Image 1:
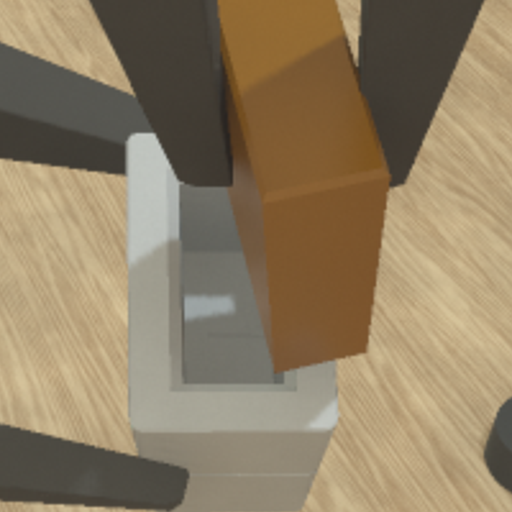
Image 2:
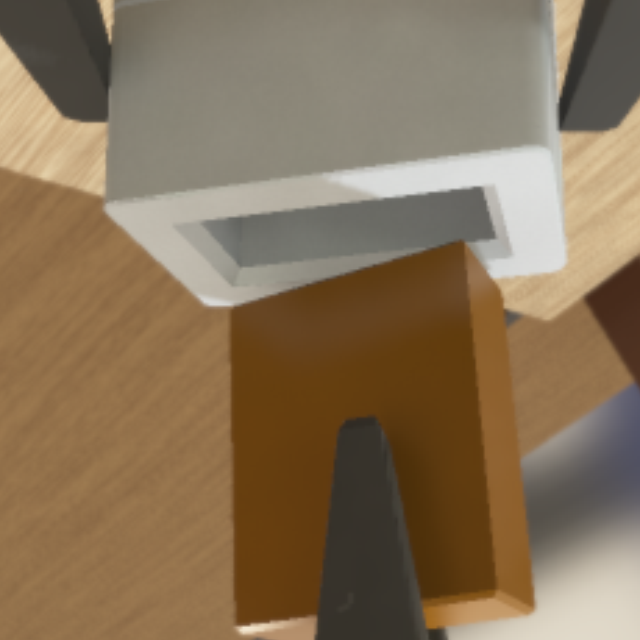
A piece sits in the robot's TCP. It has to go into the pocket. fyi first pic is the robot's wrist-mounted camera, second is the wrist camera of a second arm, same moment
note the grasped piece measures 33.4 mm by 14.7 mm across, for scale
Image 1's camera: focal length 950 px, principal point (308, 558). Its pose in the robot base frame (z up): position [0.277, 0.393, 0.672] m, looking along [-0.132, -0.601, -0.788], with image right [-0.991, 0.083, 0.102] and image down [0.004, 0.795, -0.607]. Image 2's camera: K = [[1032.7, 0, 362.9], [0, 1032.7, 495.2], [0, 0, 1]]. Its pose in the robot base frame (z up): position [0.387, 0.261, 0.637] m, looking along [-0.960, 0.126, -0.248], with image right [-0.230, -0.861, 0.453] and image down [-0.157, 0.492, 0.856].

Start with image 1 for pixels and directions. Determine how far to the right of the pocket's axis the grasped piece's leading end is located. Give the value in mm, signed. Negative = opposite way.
+10.2

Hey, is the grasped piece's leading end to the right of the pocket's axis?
yes

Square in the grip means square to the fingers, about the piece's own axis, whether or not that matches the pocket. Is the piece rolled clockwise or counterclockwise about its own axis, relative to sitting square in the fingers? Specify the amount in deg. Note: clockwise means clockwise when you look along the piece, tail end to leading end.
15° counterclockwise

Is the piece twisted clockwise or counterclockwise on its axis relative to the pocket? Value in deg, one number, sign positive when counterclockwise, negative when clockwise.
+11

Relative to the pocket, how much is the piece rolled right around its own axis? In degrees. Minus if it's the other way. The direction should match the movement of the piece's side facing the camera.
+11

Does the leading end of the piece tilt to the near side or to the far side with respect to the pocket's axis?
near side

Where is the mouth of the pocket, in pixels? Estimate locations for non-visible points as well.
(230, 277)

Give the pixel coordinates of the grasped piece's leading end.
(295, 272)

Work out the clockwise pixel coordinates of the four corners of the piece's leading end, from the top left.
(233, 196), (311, 179), (360, 351), (278, 370)

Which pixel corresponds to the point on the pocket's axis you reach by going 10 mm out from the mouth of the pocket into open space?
(232, 246)

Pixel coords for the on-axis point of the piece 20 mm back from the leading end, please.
(293, 194)

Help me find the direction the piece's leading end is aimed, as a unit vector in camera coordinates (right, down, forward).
[0.00, 0.25, 0.97]

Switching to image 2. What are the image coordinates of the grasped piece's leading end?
(365, 295)

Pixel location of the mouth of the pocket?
(349, 241)

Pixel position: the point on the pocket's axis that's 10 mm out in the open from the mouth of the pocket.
(349, 317)

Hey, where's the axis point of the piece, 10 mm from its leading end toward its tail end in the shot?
(369, 363)

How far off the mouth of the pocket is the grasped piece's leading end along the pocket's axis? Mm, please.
3.0 mm

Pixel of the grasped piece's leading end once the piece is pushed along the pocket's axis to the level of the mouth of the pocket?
(365, 273)

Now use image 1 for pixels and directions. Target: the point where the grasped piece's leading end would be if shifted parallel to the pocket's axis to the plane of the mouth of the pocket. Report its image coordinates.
(293, 281)
